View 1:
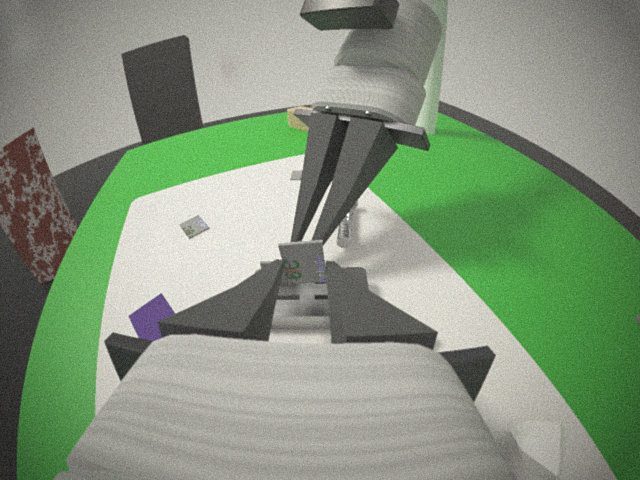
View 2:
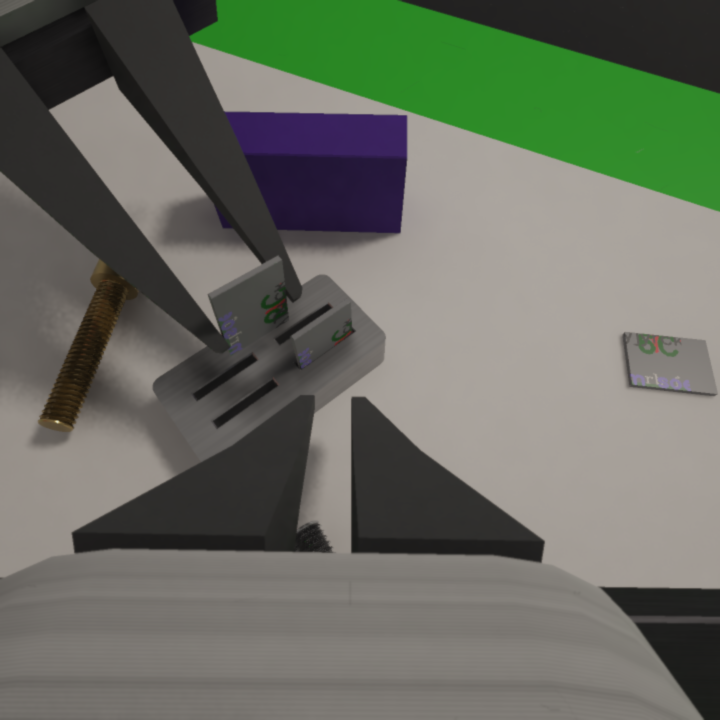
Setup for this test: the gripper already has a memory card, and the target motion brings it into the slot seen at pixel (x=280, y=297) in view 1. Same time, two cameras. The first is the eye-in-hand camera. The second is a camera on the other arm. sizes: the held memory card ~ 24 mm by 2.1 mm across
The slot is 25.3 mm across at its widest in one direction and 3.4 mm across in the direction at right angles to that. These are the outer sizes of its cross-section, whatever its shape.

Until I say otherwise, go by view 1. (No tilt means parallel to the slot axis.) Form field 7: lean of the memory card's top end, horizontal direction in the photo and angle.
Left, 4°
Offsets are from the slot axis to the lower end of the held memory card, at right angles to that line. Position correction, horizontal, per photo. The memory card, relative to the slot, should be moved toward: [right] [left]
Left
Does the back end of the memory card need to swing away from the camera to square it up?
No
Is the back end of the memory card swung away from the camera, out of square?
Yes
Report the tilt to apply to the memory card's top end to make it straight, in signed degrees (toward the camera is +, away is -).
+2°
